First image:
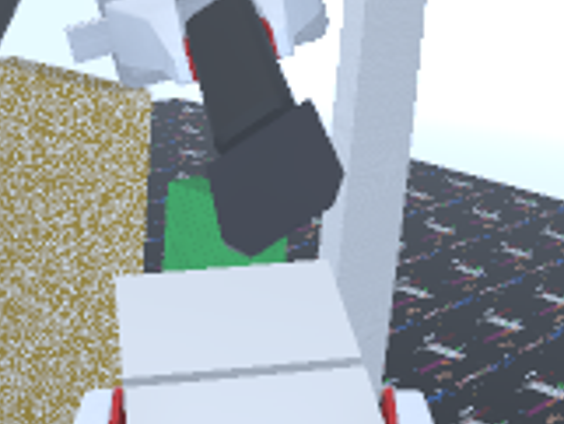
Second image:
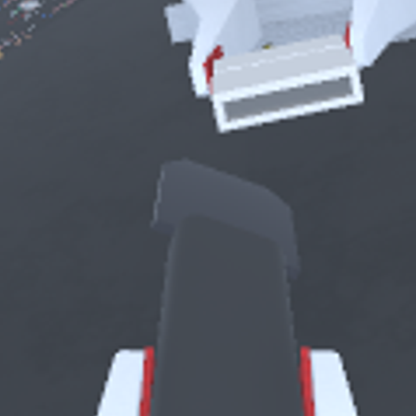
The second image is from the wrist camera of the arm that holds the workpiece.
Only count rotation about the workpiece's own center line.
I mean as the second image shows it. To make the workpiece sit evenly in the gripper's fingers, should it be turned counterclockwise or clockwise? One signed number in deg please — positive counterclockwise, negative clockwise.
20.5

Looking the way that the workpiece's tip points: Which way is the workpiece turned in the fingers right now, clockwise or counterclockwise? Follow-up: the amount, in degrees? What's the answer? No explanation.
clockwise, 20.5°

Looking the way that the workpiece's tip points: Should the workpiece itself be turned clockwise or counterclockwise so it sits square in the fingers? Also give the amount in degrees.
counterclockwise, 20.5°
